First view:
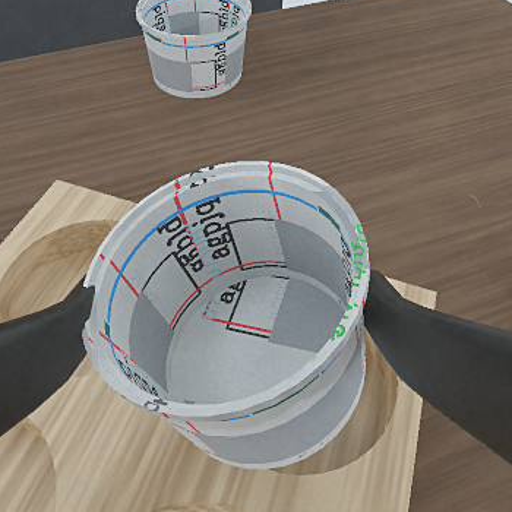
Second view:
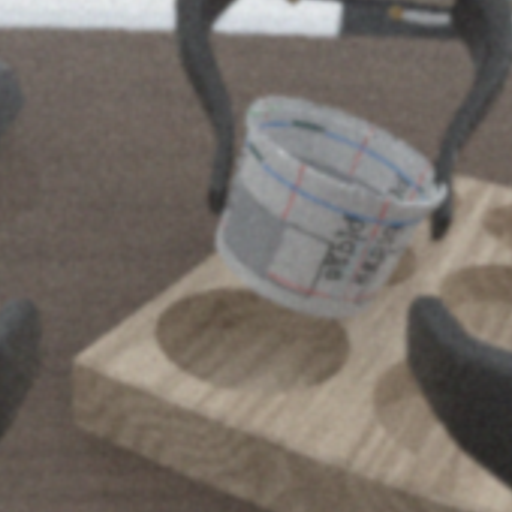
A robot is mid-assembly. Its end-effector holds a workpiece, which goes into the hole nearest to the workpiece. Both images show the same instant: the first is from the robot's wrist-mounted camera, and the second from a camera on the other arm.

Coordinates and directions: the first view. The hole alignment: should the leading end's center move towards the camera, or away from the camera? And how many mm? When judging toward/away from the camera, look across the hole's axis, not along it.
9.8 mm away
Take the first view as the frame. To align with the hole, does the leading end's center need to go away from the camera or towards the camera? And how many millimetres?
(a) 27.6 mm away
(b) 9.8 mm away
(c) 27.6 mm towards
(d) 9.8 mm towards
b
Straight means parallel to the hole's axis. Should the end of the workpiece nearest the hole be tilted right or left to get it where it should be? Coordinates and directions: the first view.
left
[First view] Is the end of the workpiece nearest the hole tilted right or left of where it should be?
right
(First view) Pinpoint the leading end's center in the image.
[262, 359]
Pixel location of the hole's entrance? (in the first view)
[292, 362]
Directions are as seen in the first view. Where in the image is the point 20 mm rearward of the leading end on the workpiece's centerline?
[239, 312]
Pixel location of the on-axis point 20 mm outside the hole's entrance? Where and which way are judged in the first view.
[298, 321]
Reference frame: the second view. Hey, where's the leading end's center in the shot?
[295, 265]
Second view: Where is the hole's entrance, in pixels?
[253, 335]
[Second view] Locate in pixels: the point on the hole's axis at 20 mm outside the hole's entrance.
[261, 270]
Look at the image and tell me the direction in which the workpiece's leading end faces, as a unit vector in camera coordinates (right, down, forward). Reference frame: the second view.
[-0.33, 0.88, 0.34]
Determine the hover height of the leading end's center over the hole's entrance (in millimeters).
18.2
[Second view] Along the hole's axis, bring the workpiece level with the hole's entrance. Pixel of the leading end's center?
[287, 323]
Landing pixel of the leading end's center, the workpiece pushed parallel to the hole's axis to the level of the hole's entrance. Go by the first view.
[260, 395]
